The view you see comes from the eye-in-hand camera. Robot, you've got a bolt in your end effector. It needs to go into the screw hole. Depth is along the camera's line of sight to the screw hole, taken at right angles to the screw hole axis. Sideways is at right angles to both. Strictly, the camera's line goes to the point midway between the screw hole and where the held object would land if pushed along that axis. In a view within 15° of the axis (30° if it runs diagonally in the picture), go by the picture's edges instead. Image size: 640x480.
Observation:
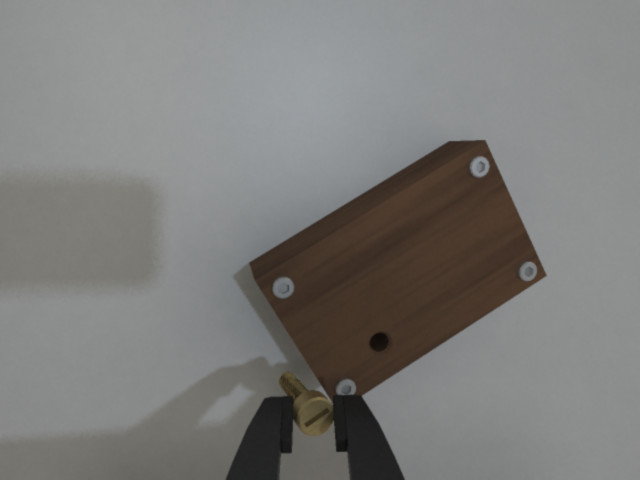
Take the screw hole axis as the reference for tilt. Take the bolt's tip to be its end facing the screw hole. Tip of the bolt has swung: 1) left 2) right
1

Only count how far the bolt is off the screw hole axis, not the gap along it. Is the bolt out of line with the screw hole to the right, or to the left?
left

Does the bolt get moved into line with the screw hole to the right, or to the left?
right

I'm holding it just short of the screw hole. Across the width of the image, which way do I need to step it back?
To the right.
